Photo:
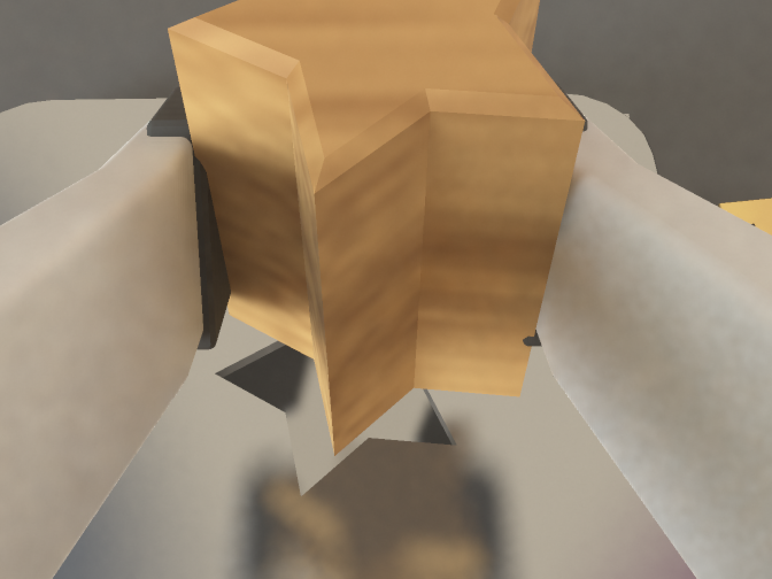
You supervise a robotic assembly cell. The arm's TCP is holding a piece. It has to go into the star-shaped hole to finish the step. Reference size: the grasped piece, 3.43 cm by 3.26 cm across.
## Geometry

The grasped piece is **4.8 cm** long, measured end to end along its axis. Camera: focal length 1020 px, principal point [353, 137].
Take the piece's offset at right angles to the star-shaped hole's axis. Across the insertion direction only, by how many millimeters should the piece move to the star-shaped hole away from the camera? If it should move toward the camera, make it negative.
+5.9 mm
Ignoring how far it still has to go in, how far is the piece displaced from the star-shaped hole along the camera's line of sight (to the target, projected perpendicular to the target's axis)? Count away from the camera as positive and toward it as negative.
-5.9 mm
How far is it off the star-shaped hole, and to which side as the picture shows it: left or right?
5.1 mm to the right
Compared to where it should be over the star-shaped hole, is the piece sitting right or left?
right
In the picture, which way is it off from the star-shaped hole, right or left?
right
